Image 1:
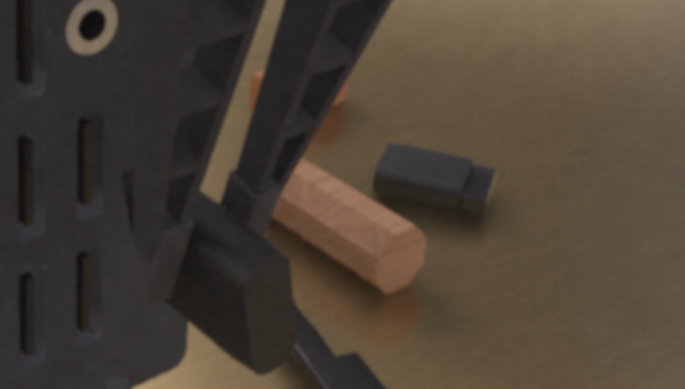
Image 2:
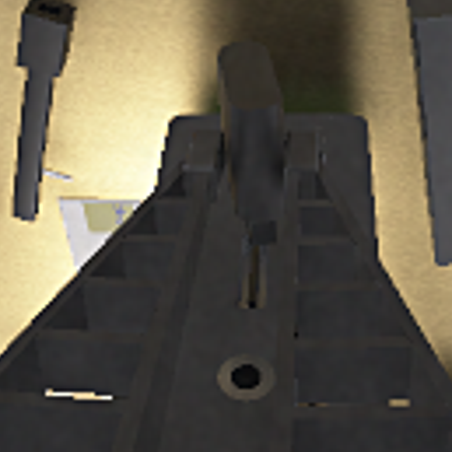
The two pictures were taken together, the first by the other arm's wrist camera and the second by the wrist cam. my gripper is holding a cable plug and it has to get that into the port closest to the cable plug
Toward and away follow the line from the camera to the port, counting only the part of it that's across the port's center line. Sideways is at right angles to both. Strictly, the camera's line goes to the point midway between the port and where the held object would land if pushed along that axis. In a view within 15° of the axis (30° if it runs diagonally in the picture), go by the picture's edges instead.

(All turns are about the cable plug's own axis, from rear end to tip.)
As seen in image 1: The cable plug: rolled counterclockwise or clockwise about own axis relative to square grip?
Counterclockwise
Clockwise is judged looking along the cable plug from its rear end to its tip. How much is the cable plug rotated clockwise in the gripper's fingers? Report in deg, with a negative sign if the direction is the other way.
-12
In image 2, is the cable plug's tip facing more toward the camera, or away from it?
Away
